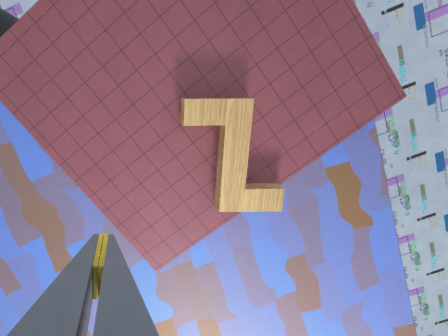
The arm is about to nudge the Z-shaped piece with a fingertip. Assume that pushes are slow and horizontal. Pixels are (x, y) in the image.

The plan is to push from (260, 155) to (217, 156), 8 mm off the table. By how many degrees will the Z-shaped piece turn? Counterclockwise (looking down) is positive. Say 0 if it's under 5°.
0
